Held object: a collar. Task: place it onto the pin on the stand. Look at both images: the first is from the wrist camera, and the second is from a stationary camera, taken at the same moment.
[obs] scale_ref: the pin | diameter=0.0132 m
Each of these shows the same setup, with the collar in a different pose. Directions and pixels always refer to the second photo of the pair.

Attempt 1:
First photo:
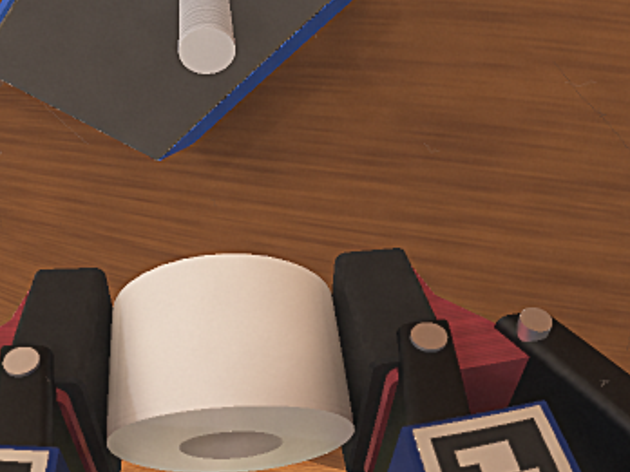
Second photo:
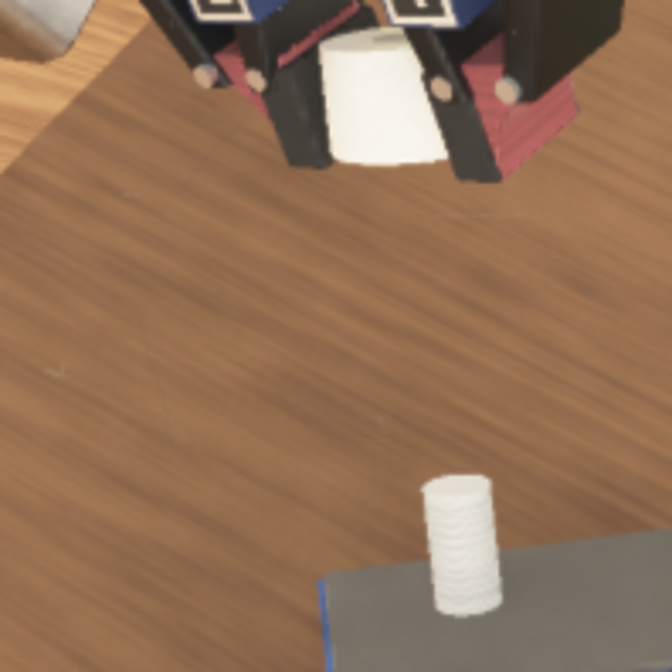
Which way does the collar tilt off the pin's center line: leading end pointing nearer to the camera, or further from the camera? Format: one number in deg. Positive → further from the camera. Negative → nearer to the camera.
0
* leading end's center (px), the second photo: (420, 145)
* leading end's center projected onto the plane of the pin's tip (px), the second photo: (456, 485)
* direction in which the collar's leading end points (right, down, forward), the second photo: [0.10, 0.97, 0.24]
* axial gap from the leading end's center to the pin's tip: 68.3 mm

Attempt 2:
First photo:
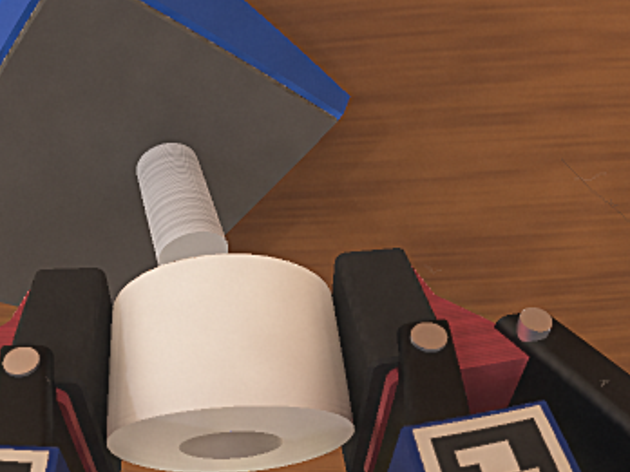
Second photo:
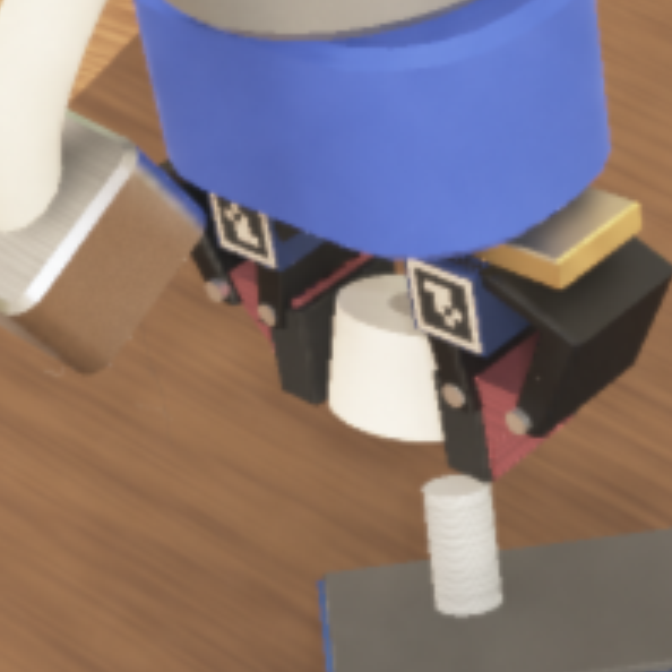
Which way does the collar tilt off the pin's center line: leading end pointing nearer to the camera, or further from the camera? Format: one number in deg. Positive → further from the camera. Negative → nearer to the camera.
6
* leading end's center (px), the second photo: (415, 406)
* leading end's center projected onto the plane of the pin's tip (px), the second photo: (425, 497)
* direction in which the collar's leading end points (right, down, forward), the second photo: [-0.09, 0.94, 0.34]
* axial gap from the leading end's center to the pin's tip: 18.6 mm

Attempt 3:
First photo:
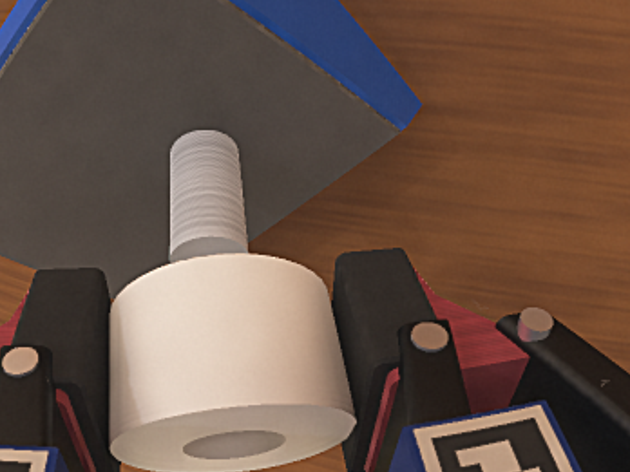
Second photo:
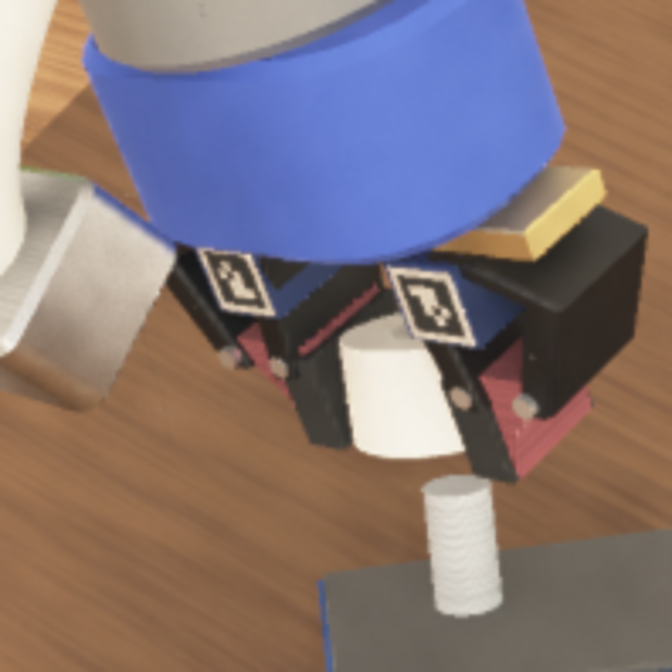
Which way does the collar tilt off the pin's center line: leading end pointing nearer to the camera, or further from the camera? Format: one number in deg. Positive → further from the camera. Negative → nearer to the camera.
-2
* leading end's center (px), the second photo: (439, 431)
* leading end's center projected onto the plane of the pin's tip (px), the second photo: (445, 487)
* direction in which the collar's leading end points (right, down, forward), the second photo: [0.13, 0.97, 0.21]
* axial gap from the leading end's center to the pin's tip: 11.5 mm
